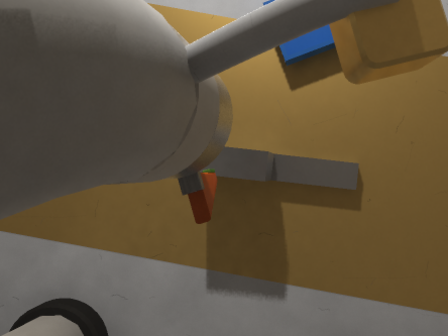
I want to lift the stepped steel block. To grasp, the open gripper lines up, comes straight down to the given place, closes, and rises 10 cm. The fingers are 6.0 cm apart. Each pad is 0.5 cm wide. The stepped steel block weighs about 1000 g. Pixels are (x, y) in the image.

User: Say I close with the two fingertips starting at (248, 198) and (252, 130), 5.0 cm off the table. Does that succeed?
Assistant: Yes
